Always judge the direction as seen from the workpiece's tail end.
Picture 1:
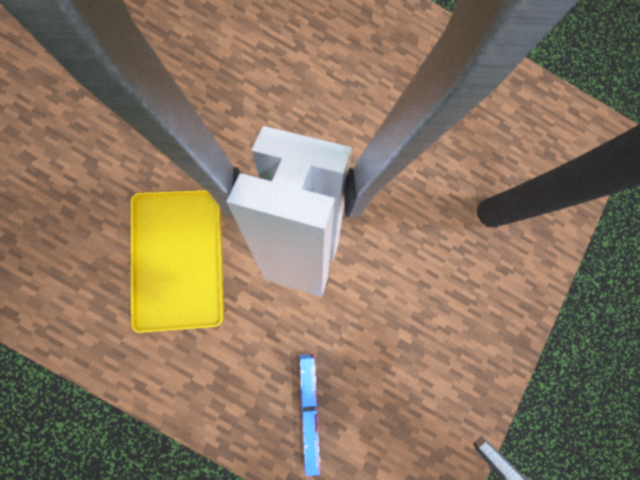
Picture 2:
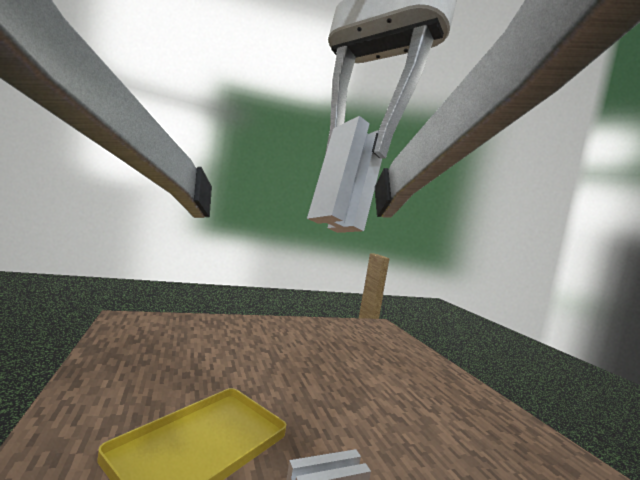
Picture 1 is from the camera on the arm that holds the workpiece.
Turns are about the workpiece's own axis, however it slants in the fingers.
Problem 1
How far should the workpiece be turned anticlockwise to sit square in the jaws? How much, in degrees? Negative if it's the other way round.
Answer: +19
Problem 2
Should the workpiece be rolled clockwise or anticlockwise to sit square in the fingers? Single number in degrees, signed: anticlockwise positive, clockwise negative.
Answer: +19
